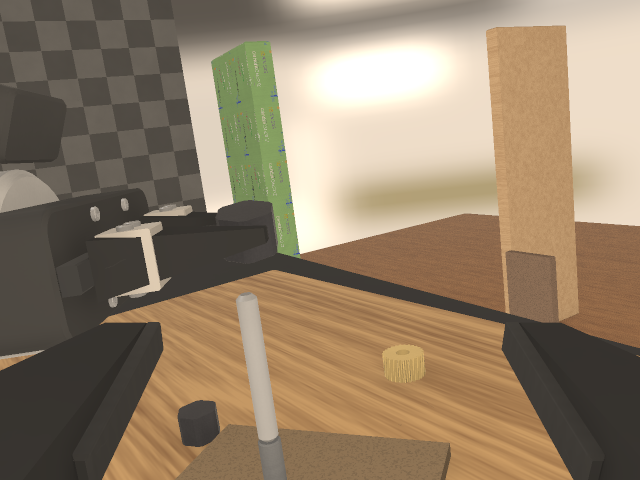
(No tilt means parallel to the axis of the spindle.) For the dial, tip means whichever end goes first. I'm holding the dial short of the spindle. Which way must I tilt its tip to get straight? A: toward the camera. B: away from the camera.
A

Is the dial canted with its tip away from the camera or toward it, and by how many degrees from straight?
Tip away from the camera, 13°

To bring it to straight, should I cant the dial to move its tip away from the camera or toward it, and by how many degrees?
Tip toward the camera, 13°

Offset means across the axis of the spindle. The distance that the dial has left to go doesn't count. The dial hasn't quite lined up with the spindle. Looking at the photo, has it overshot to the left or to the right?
It has overshot to the right.

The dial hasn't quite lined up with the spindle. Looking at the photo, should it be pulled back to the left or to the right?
It should be pulled back to the left.

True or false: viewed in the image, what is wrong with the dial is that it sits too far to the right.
True
